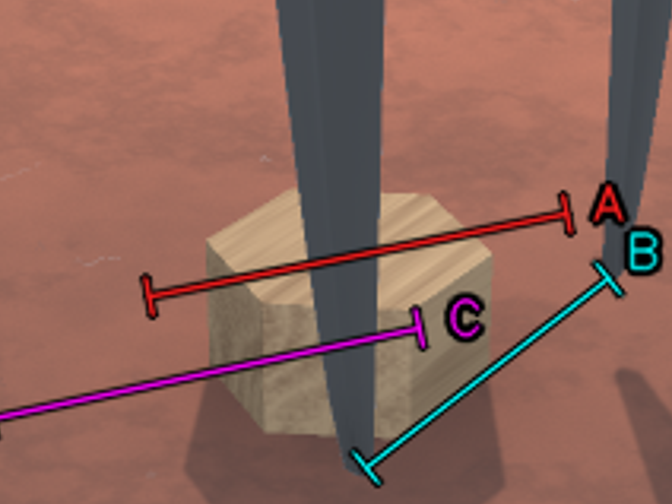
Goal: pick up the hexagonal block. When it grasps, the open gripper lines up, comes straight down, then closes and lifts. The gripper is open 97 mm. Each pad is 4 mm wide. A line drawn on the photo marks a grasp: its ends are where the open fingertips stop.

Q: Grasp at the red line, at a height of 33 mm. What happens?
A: The fingers miss it, and close on air.
